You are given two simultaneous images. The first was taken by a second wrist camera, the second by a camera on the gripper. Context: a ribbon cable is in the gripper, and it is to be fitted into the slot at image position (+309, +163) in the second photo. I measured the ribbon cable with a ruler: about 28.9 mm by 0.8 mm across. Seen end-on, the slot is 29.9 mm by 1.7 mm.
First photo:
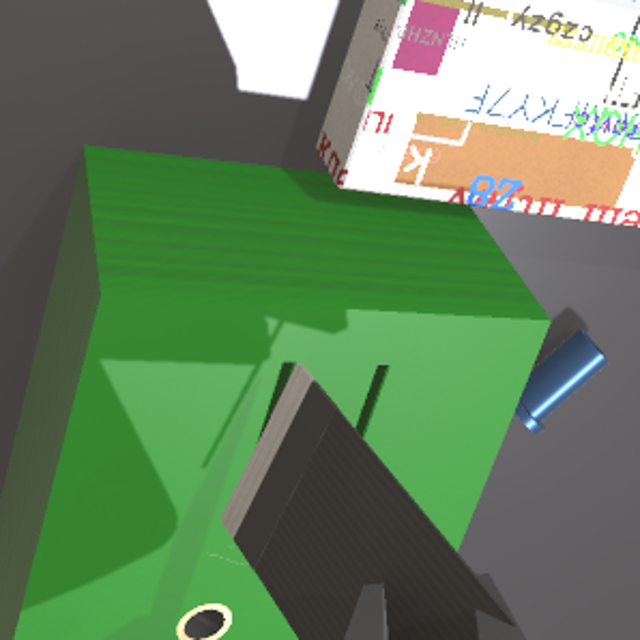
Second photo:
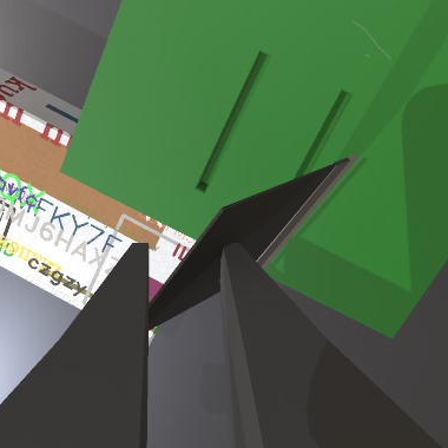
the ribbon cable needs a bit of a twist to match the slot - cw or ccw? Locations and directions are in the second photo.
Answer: ccw
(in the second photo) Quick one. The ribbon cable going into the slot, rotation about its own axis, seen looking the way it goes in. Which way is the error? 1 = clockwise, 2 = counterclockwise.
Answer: 1
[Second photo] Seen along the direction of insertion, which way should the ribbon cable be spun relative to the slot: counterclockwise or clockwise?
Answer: It should be spun counterclockwise.
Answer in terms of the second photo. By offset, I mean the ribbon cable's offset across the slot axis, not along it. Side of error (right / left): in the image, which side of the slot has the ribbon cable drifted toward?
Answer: Right
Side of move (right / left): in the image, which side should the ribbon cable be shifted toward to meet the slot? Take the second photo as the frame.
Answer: Left
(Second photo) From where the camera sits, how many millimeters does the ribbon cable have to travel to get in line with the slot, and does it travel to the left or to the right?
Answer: 3 mm, to the left
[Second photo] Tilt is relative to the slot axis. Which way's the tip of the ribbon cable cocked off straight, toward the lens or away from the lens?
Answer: Away
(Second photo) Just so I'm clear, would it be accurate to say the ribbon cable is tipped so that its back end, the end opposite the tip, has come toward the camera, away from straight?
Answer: Yes
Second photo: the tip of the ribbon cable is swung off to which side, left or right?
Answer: right
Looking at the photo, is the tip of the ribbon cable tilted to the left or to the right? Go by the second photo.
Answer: To the right.
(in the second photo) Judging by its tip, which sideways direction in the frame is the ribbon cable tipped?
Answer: Right
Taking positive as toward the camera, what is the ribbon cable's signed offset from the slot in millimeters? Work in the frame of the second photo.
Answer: -7 mm
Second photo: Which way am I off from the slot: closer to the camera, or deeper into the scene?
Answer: Deeper into the scene.
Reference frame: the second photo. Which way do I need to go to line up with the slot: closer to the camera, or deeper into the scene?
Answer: Closer to the camera.
